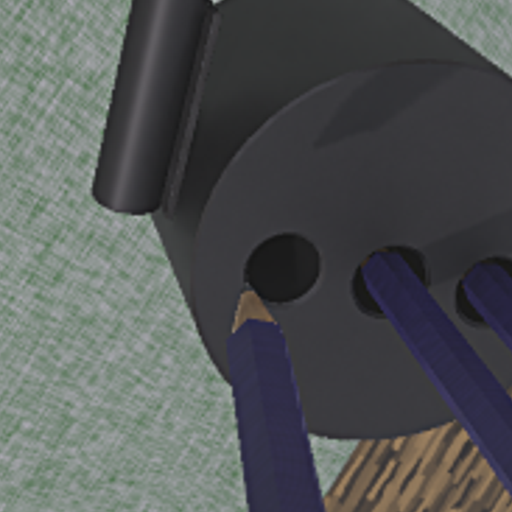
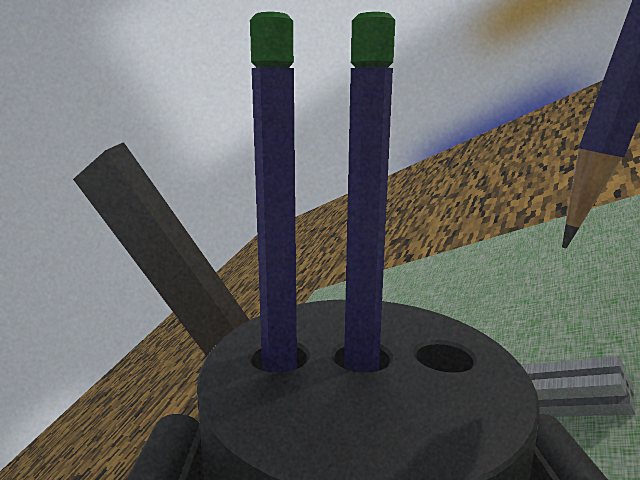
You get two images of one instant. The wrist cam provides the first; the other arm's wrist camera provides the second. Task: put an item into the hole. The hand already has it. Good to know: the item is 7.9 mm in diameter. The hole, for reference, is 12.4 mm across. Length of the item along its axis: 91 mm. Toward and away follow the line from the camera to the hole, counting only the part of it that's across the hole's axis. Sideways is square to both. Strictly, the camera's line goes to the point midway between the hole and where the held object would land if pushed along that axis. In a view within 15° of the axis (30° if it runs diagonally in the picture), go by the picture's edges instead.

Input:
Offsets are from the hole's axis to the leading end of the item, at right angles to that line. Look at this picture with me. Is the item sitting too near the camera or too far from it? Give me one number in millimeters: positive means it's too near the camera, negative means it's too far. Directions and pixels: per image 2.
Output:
+3 mm

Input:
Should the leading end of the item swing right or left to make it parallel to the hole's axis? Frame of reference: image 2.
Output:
right

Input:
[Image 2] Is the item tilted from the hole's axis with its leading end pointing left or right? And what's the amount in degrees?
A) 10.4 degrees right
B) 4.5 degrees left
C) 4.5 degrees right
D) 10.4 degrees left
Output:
D
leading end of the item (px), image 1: (246, 285)
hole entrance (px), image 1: (285, 271)
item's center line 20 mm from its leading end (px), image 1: (259, 354)
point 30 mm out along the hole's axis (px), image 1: (343, 371)
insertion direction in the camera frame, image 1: [-0.18, -0.34, 0.92]
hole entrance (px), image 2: (444, 355)
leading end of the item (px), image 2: (564, 247)
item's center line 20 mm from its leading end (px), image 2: (605, 138)
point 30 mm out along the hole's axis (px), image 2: (456, 225)
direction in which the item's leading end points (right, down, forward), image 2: [-0.18, 0.93, 0.31]
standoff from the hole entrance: 29 mm
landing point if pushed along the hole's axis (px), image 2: (542, 384)
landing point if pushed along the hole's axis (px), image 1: (201, 197)

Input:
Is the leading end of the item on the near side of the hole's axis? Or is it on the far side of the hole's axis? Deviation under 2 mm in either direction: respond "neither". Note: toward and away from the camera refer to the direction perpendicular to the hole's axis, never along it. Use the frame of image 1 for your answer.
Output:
near side

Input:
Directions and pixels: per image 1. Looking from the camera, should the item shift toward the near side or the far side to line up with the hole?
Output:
Far side
